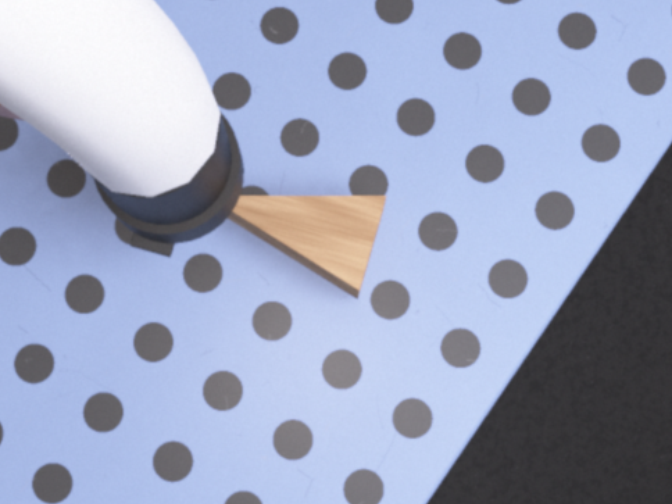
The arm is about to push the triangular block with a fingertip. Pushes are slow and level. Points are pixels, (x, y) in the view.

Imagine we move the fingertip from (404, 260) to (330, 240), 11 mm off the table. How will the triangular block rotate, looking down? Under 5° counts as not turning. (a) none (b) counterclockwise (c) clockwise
a
